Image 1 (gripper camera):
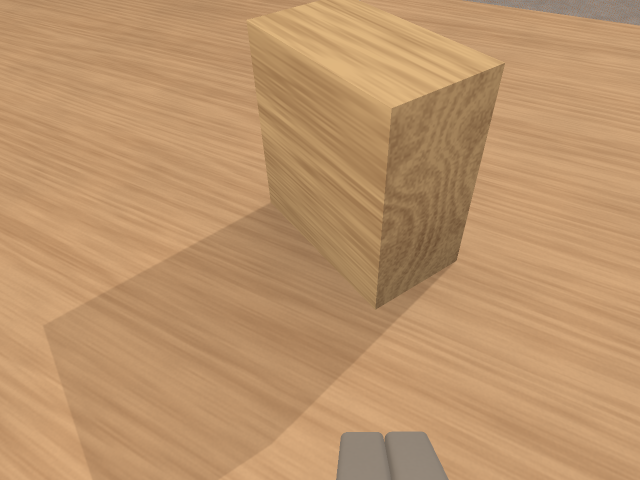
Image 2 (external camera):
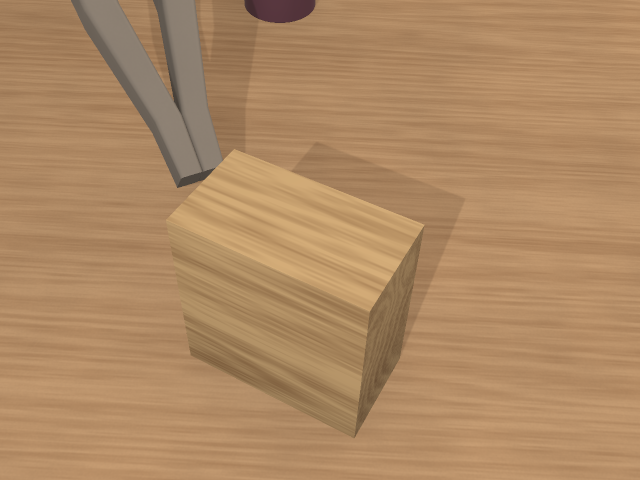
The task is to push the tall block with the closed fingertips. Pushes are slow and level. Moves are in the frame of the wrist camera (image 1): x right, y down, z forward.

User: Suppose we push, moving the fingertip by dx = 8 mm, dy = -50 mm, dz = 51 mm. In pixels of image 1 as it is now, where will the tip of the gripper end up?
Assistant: [389, 236]

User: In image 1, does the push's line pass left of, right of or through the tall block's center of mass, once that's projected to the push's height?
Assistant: Right of it

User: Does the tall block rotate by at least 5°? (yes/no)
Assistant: yes

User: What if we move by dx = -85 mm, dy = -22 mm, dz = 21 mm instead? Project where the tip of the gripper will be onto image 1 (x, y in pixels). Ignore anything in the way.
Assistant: [42, 343]
